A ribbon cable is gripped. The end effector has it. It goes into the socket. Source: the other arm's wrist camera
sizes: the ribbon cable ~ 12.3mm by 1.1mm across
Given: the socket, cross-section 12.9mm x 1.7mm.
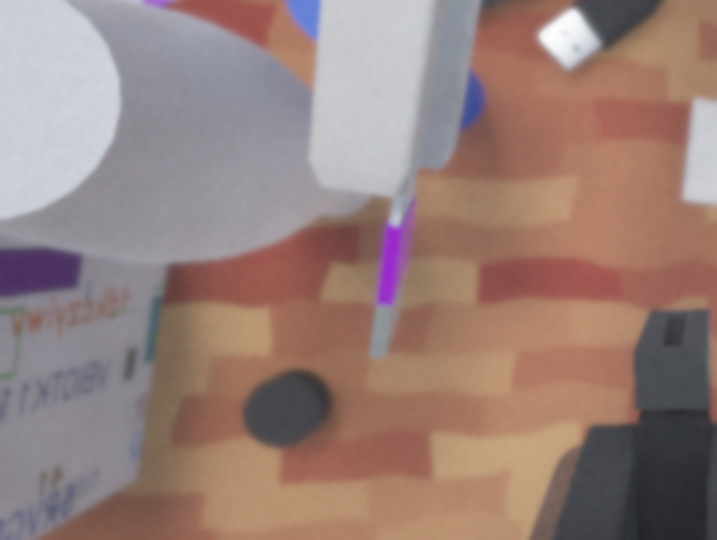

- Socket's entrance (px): x=675, y=328
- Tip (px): x=386, y=330
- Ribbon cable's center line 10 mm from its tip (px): x=402, y=209
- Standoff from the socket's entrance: 2.9 mm
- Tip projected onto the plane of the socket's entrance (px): x=388, y=366
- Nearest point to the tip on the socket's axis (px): x=674, y=297
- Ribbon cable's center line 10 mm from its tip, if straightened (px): x=381, y=206
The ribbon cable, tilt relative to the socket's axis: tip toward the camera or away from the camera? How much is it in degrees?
Away, 6°
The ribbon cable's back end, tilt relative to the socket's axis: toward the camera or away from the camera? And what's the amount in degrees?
Toward, 6°
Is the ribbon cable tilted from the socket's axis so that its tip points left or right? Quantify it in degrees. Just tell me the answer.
Left, 10°
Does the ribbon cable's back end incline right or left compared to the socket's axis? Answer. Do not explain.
Right
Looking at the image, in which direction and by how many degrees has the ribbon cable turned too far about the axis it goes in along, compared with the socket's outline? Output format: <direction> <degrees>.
counterclockwise 15
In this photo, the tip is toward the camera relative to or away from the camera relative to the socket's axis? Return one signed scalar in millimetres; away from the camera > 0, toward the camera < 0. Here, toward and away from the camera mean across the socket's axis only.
-6.8
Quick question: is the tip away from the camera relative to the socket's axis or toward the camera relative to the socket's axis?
Toward
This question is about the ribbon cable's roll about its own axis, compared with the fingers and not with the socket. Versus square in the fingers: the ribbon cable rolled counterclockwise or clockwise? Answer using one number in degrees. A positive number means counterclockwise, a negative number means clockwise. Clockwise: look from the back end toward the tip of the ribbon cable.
7
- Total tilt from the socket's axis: 12°
